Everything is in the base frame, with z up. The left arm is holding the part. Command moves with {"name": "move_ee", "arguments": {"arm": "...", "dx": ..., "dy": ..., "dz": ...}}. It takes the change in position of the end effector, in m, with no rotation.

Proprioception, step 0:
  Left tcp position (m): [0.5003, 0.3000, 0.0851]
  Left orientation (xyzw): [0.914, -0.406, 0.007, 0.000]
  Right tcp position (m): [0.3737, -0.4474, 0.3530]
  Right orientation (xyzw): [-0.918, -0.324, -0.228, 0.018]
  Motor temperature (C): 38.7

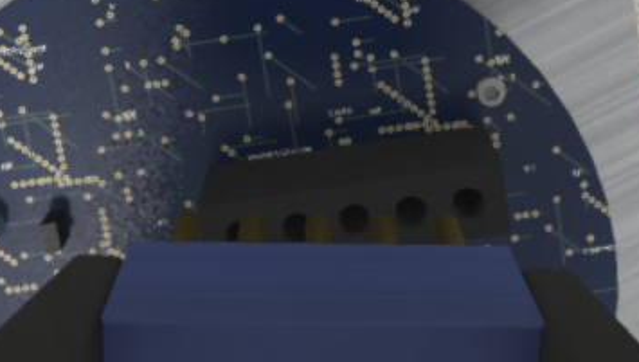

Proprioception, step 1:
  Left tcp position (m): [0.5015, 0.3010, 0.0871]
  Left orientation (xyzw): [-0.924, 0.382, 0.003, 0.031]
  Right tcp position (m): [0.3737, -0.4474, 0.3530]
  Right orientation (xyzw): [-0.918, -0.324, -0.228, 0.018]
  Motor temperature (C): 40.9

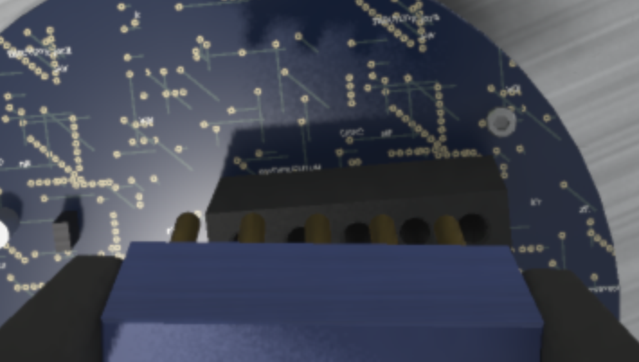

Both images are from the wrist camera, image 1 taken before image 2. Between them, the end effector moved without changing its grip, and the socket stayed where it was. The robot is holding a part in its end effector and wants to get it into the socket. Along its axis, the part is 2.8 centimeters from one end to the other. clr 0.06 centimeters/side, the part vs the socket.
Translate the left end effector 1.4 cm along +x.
{"name": "move_ee", "arguments": {"arm": "left", "dx": 0.0140, "dy": 0.0000, "dz": 0.0000}}
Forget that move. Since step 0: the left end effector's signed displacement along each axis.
[0.0012, 0.0010, 0.0020]
